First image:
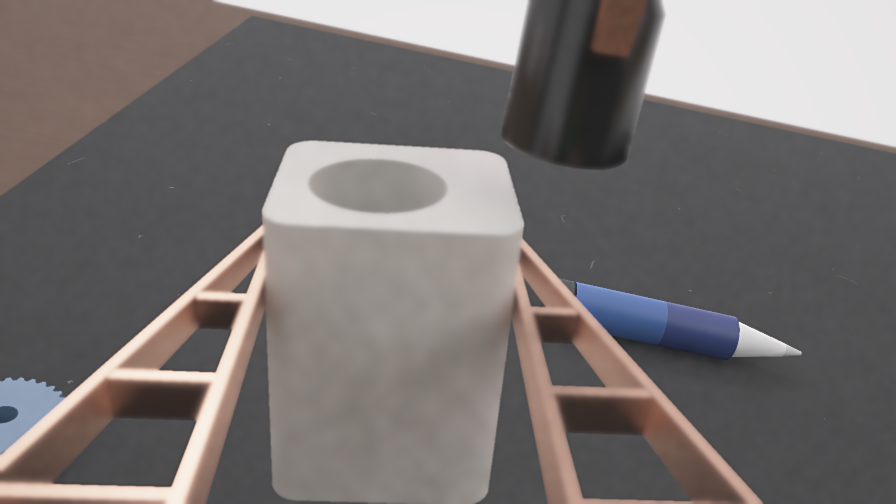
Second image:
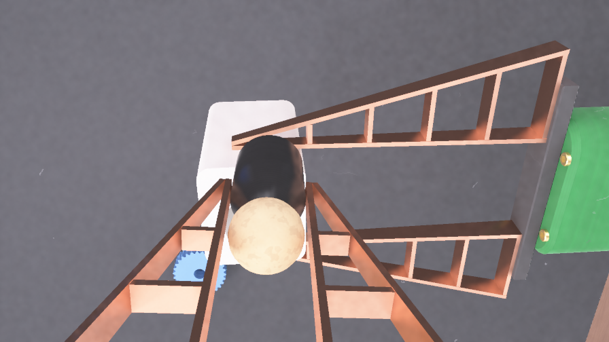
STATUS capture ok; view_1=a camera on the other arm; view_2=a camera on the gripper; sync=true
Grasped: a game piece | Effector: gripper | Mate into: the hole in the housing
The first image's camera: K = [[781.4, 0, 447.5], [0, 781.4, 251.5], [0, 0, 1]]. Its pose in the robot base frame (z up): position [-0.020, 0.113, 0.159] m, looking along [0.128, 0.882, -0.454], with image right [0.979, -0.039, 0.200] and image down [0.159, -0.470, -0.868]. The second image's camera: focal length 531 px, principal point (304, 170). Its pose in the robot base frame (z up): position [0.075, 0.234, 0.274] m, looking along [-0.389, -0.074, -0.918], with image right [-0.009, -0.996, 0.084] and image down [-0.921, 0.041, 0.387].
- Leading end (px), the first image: (563, 147)
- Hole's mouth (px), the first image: (378, 184)
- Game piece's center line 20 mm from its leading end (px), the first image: (592, 23)
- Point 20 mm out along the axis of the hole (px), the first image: (382, 69)
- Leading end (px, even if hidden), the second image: (269, 165)
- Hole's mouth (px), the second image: (257, 224)
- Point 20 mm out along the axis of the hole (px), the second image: (257, 260)
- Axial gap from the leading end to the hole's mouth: 0.010 m
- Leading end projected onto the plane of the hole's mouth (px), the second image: (268, 149)
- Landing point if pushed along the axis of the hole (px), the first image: (554, 205)

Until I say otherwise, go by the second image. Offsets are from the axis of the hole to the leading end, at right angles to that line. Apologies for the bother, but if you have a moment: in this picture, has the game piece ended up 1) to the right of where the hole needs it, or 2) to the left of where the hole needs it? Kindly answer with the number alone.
1

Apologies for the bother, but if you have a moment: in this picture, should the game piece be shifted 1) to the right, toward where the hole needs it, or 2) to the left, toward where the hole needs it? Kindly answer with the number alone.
2

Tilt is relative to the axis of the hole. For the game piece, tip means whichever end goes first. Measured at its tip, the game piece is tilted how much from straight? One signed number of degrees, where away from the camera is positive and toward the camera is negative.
+5°

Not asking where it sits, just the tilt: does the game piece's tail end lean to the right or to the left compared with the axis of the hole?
Left

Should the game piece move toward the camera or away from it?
away

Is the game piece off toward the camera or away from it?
toward

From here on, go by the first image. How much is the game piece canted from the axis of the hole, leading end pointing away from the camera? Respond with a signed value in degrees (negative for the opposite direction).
-3

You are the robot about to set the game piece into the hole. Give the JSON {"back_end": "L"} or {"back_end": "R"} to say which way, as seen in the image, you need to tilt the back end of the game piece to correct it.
{"back_end": "L"}
